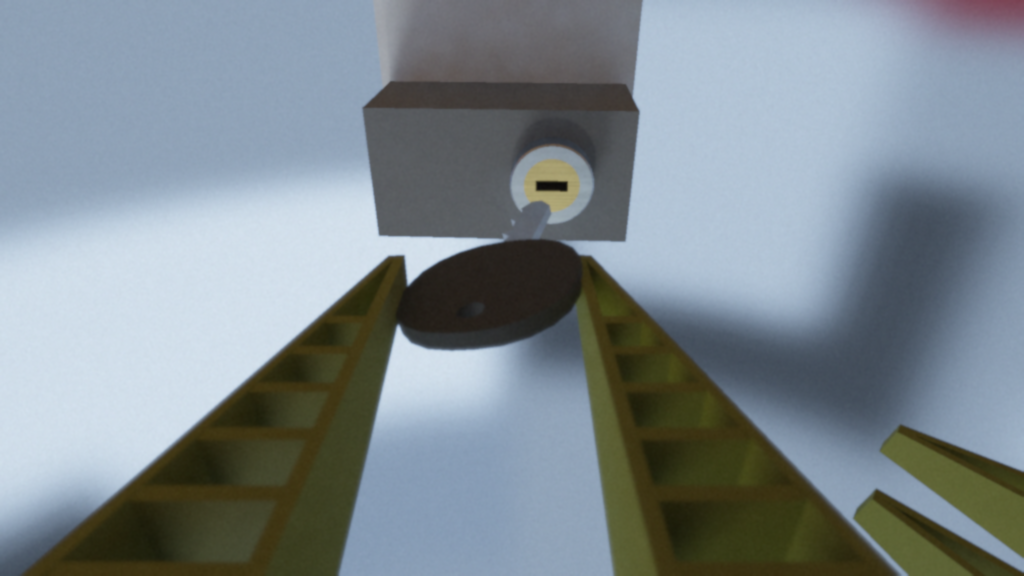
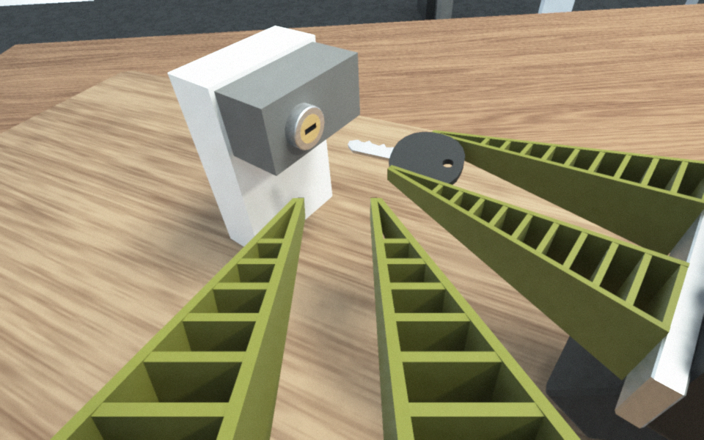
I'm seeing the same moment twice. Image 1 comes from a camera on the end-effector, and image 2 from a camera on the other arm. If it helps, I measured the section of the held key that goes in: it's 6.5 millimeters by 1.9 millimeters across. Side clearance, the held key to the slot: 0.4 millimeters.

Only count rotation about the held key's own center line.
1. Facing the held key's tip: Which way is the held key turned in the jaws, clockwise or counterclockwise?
clockwise
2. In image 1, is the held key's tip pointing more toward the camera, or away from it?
away
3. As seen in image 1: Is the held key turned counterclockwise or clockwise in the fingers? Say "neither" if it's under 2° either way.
counterclockwise
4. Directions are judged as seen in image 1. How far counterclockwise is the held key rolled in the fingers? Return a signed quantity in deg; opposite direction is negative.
14
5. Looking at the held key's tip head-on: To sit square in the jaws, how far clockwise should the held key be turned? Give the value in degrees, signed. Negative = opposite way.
-14
